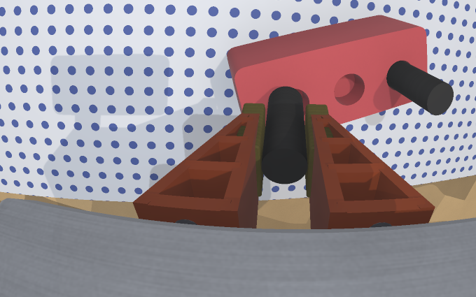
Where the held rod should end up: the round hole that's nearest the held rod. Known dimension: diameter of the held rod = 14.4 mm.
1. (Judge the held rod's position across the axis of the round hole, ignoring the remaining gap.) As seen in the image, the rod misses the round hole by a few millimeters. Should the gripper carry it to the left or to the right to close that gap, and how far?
To the right, 4.5 mm
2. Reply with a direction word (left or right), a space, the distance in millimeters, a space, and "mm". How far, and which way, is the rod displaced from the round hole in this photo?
left 4.5 mm
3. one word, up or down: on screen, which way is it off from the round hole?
up
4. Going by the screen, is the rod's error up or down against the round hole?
The error is up on the screen.
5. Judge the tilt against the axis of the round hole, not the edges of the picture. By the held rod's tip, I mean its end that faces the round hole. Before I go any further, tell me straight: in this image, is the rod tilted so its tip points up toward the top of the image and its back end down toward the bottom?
Yes
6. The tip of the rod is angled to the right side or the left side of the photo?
It is angled to the right side.
